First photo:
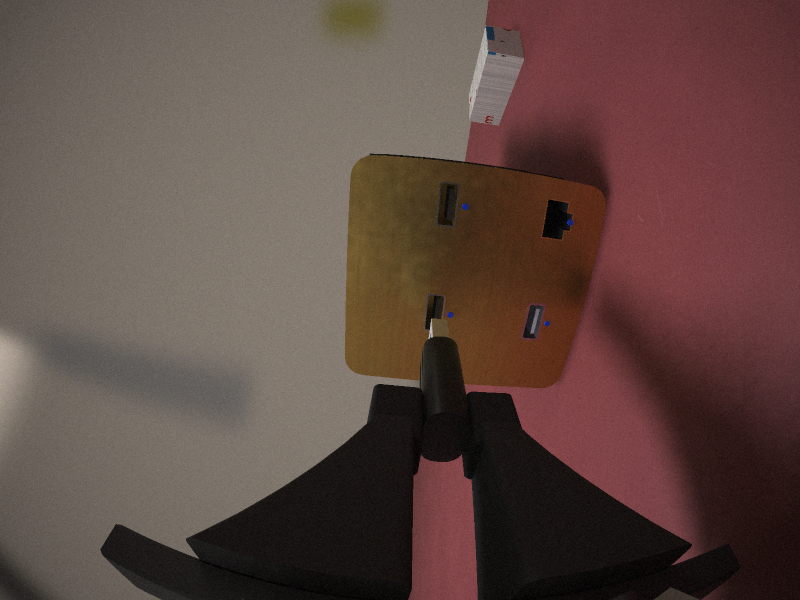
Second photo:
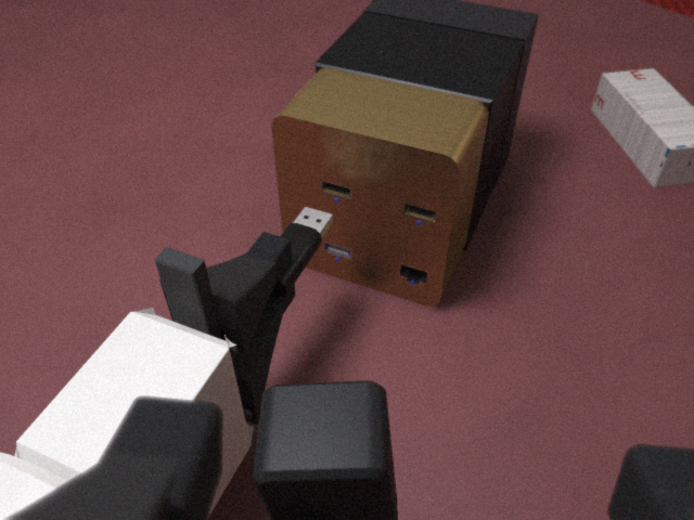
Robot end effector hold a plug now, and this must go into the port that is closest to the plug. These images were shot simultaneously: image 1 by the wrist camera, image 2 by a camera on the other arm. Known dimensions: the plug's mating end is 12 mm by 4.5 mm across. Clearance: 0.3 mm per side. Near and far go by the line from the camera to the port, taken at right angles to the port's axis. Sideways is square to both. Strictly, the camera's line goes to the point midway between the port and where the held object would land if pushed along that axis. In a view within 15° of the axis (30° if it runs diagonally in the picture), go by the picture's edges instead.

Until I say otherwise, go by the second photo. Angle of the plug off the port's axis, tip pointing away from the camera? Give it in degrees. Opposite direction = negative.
0
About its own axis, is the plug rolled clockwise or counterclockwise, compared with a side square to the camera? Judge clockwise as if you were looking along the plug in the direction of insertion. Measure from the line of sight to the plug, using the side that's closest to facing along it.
Counterclockwise
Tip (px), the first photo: (436, 337)
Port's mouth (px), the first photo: (434, 313)
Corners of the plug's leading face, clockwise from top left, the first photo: (431, 317), (447, 319), (441, 355), (426, 353)
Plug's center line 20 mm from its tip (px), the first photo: (439, 377)
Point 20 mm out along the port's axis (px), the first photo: (436, 343)
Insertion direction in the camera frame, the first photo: [0.05, -0.39, 0.92]
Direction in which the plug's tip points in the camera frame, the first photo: [0.05, -0.39, 0.92]
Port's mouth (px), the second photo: (336, 189)
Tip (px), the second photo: (319, 214)
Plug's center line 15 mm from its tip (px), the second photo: (301, 238)
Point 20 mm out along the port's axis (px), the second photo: (314, 219)
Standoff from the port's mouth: 16.4 mm
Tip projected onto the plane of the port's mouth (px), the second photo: (336, 190)
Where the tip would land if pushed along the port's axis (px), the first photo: (434, 312)
